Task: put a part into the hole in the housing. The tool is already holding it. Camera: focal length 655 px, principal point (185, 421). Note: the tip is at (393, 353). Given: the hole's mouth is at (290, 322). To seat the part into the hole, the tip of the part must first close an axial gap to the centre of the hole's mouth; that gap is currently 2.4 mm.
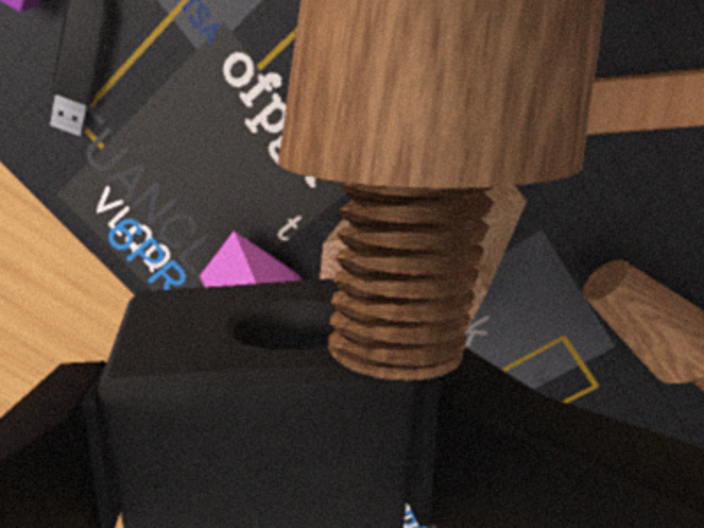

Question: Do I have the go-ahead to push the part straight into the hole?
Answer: Not yet. Swing the part's back end 3° to the left, pivoting on its tip. Shift the part 13 mm to the left and 15 mm away from the viewer. Then guide it straight in.
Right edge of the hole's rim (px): (349, 322)
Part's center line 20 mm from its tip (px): (418, 179)
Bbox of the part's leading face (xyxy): [332, 330, 456, 379]
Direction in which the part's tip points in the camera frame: [0.03, 0.86, 0.50]
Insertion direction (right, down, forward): [0.09, 0.86, 0.51]
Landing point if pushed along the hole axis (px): (392, 371)
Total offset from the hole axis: 20 mm
